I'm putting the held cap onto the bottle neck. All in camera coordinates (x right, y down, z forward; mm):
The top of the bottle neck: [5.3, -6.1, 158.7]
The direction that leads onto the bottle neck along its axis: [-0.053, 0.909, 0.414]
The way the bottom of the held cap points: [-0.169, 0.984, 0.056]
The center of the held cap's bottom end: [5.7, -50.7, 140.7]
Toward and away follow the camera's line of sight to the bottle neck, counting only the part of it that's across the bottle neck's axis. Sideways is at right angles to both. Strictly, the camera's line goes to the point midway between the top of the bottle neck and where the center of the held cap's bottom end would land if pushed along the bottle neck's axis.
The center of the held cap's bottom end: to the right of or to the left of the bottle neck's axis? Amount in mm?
Left, 2.3 mm
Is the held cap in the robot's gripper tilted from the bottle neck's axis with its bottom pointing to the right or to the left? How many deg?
Left, 6°
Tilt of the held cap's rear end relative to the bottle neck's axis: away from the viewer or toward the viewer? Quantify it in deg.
Away, 21°
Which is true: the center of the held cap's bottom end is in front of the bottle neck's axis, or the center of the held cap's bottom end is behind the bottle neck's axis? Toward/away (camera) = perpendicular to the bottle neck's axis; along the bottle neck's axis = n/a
Behind
